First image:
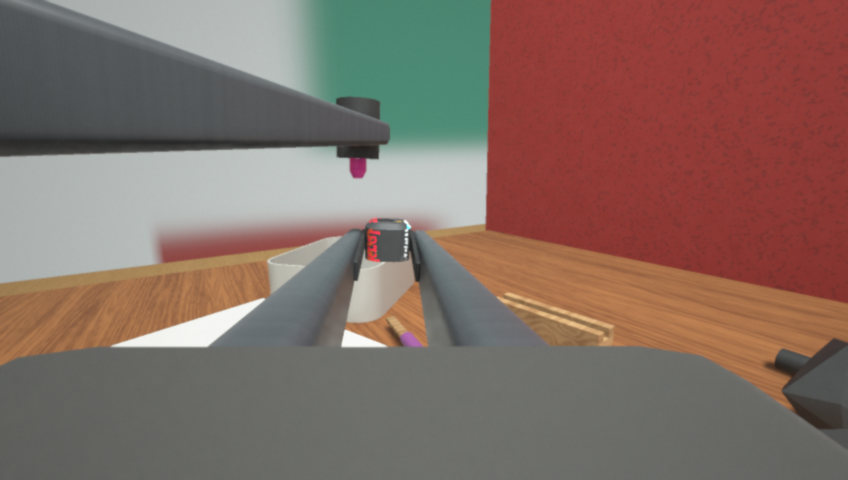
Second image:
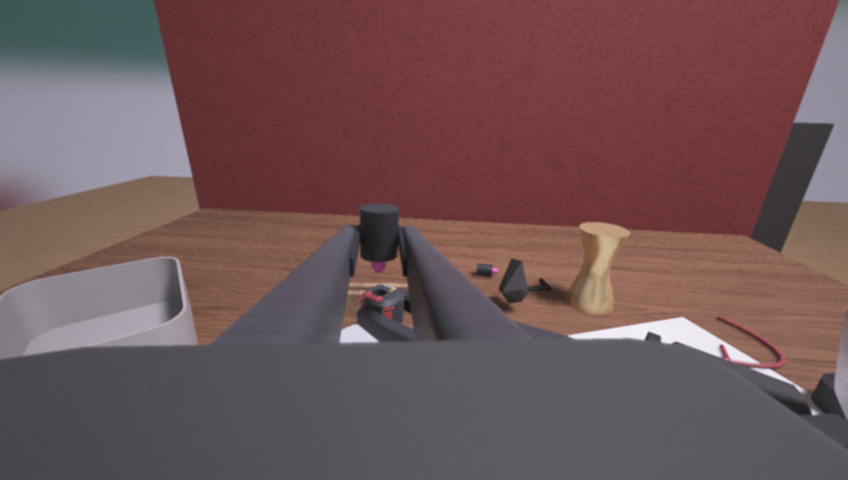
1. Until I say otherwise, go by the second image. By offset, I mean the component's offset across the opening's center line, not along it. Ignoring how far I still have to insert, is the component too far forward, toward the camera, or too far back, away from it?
It's too far forward.
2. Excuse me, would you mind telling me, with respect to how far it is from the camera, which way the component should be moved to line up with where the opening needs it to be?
Farther from the camera
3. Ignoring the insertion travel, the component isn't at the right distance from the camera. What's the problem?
It's too close to the camera.
